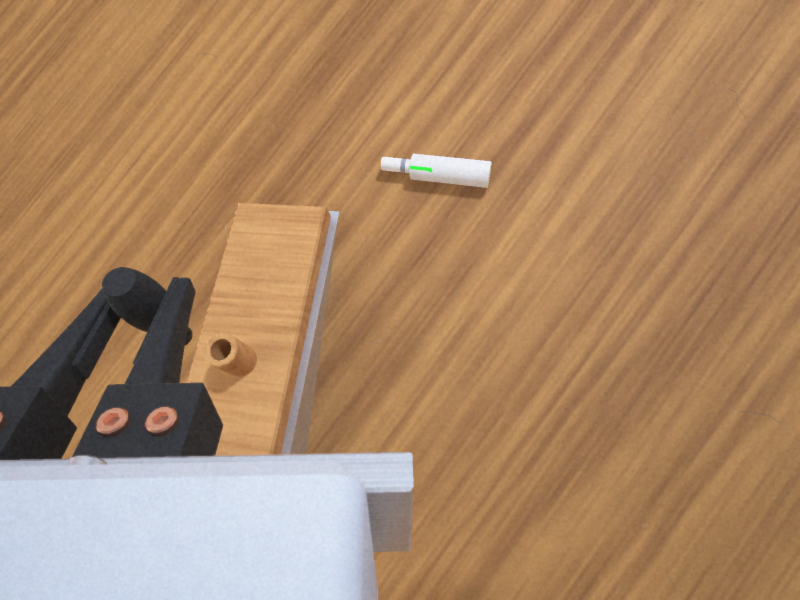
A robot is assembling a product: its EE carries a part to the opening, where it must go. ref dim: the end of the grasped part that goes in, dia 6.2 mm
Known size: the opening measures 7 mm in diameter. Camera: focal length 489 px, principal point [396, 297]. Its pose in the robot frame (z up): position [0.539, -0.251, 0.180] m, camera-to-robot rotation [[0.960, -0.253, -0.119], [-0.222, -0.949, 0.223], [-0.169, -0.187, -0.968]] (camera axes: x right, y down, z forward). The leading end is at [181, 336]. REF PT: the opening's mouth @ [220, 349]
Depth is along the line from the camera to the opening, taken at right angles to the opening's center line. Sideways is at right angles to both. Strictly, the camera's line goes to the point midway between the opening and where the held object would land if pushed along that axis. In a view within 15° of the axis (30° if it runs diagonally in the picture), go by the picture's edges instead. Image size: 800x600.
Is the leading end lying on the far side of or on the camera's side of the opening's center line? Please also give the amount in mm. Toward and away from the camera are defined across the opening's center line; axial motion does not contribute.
3.8 mm to the camera's side
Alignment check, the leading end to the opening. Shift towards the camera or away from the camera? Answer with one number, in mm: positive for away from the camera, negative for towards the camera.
3.8
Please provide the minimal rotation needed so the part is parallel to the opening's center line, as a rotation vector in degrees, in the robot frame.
[2, -9, 1]
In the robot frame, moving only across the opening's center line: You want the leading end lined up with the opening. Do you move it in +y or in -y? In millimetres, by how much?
3.9 mm +y
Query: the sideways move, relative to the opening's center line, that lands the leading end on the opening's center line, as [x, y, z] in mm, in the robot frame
[-1.8, 3.9, -0.6]
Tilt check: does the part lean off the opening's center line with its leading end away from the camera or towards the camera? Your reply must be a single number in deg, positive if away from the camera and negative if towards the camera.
6
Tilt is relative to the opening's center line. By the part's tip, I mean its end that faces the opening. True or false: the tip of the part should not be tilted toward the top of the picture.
False
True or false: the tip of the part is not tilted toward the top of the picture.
True
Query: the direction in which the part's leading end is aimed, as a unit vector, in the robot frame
[-0.21, -0.20, -0.96]
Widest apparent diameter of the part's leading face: 25 px
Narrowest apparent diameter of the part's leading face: 20 px
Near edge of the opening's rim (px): [228, 354]
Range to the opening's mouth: 16.6 cm
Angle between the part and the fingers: 69°
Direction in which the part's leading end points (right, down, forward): [0.00, 0.43, 0.90]
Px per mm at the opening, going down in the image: 3.3
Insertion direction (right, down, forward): [0.15, 0.36, 0.92]
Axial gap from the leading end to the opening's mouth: 25.6 mm
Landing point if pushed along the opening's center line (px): [226, 359]
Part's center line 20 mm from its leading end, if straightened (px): [133, 311]
